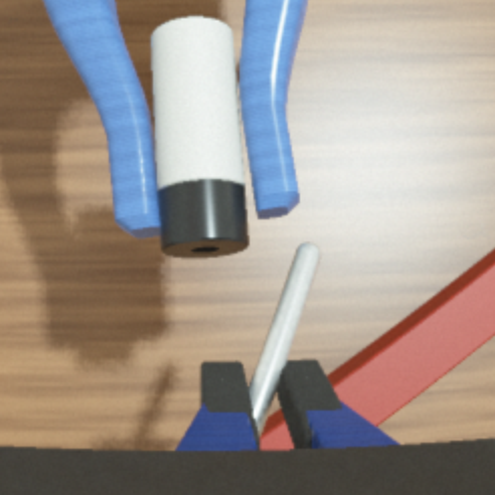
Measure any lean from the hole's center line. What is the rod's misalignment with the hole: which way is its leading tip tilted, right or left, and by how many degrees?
Right, 22 degrees
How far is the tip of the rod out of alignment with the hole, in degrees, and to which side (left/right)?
22 degrees, right
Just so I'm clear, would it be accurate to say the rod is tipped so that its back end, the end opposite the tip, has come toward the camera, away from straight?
Yes
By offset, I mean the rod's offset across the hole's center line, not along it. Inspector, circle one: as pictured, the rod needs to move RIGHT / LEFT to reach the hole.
Left
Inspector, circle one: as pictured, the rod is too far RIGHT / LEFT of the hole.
Right
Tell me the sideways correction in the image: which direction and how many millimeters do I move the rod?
Left, 18.7 mm
